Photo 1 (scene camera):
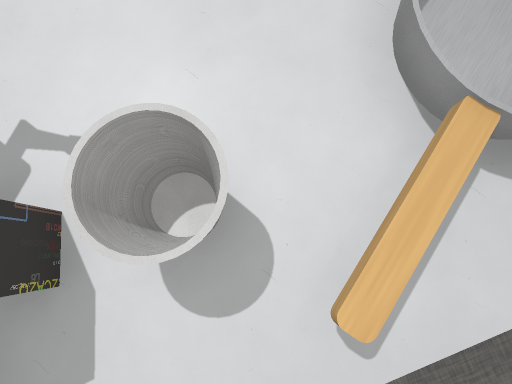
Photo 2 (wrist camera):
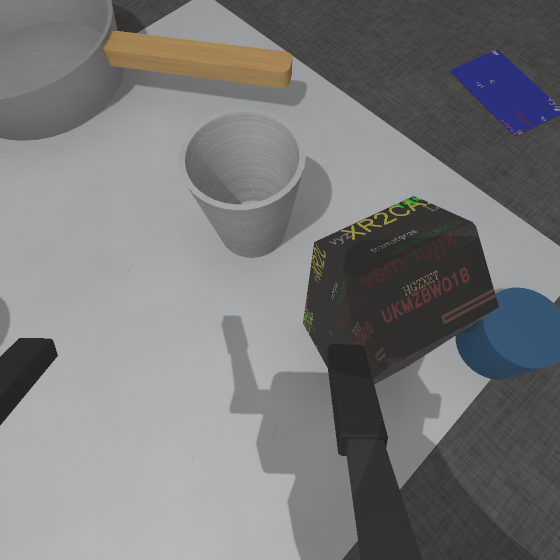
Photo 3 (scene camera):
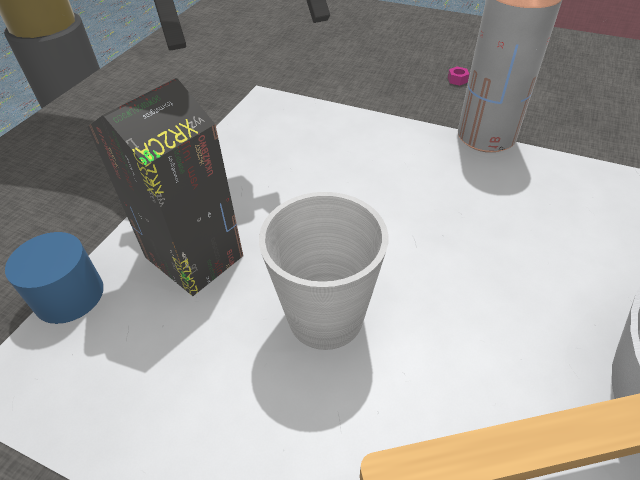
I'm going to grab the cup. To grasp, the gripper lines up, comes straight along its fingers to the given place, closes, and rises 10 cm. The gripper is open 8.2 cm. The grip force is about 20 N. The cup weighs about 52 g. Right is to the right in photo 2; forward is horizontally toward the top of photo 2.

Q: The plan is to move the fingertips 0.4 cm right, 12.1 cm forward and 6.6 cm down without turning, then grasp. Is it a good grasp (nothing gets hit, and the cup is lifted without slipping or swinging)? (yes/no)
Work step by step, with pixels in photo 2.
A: Open fingertips: (170, 164) and (313, 165)
Their height above the table: 7.5 cm
Way in: clear.
The fingers overlap it by 1.0 cm from their tips.
Width at the pads: 6.9 cm
Once gripped, the pads press on it about 10° from head-on.
Weight: about 52 g
Center of mass: (248, 198)
The pads can hold that.
Answer: yes
